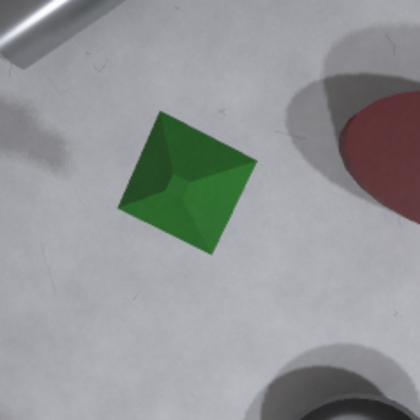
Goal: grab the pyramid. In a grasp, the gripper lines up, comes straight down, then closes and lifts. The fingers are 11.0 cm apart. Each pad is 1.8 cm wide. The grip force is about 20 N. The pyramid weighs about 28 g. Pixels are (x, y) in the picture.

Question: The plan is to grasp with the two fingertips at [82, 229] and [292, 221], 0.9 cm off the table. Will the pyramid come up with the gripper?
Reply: No
